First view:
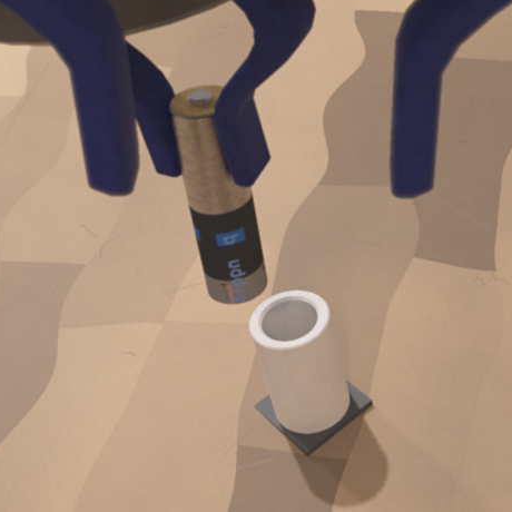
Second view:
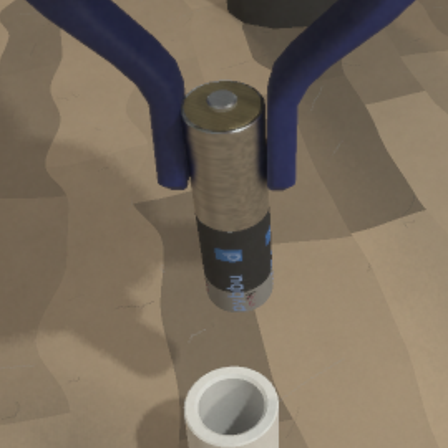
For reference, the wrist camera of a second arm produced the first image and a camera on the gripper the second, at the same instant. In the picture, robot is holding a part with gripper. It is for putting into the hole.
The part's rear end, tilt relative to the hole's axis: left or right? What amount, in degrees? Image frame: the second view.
1.8° left
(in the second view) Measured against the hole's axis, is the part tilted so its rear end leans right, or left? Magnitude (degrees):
1.8° left
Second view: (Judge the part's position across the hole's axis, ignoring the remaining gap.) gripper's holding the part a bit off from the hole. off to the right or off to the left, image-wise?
to the right
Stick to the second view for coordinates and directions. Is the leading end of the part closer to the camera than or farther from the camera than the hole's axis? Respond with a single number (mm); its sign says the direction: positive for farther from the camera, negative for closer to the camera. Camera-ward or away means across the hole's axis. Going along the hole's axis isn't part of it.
13.1
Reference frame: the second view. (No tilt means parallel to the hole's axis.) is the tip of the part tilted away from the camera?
yes
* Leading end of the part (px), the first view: (237, 286)
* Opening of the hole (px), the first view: (289, 318)
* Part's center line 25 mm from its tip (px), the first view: (220, 198)
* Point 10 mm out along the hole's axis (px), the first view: (281, 290)
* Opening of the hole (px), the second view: (231, 403)
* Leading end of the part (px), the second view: (240, 286)
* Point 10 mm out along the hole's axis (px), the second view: (229, 376)
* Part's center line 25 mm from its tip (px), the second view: (232, 207)
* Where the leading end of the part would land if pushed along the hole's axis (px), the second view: (243, 355)
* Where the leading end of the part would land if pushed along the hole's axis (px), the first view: (258, 354)
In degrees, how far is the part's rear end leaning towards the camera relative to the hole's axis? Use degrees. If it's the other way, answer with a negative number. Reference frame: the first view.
-3.7
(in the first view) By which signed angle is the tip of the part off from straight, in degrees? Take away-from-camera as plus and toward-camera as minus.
-3.7°
